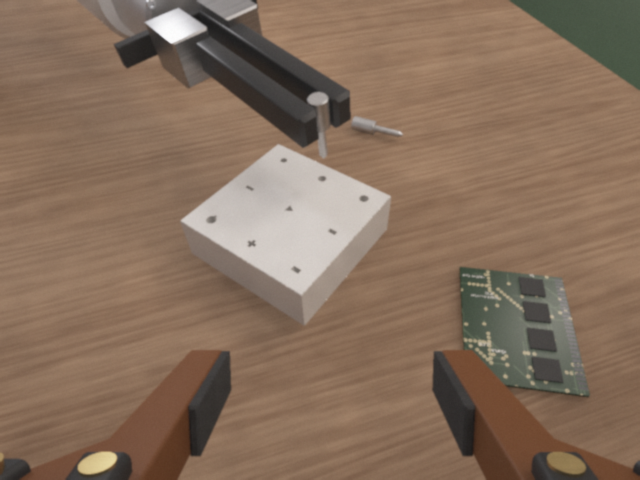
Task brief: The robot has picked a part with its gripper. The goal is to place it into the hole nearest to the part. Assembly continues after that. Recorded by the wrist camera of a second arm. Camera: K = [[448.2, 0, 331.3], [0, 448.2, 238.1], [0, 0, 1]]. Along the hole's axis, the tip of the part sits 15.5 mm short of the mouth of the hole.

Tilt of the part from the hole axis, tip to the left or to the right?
Right
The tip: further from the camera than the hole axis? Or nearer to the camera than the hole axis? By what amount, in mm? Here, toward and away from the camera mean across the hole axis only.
2.2 mm nearer
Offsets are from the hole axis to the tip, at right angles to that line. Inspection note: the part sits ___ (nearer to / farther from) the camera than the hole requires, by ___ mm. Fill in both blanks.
Nearer to, 2.2 mm
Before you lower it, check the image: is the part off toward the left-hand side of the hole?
No
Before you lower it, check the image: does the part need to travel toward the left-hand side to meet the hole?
Yes
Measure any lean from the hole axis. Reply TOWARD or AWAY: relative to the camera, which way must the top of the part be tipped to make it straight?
AWAY
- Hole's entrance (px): (322, 178)
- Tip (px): (323, 157)
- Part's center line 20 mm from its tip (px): (320, 124)
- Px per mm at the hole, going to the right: 1.9
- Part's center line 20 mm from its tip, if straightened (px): (323, 122)
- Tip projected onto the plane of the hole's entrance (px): (324, 181)
